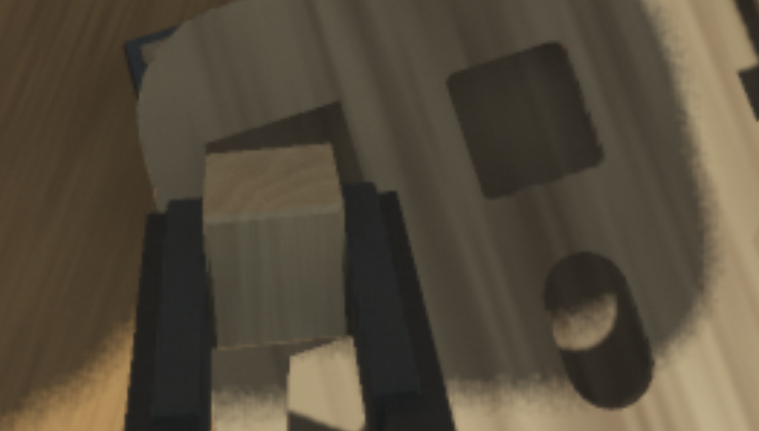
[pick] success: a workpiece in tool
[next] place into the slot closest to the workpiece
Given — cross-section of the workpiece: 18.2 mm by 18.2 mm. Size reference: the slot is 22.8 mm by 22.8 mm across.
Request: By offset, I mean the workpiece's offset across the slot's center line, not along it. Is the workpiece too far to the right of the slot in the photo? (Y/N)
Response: N
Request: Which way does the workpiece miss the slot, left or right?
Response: left
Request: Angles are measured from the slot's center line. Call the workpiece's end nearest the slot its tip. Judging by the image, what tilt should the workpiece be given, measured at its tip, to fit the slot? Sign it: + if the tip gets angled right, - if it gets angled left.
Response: 5.2°
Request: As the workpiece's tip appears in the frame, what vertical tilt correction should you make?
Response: Tip tilted down
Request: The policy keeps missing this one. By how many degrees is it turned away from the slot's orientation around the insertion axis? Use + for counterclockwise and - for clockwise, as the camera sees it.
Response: -13.2°
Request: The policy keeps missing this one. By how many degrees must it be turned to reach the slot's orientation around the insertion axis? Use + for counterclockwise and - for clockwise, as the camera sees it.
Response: 13.2°
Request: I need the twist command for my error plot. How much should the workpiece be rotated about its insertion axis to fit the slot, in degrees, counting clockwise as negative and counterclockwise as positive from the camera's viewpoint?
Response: 13.2°
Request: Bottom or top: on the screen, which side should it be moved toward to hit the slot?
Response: top
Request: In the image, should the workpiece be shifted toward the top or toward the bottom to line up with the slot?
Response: Toward the top
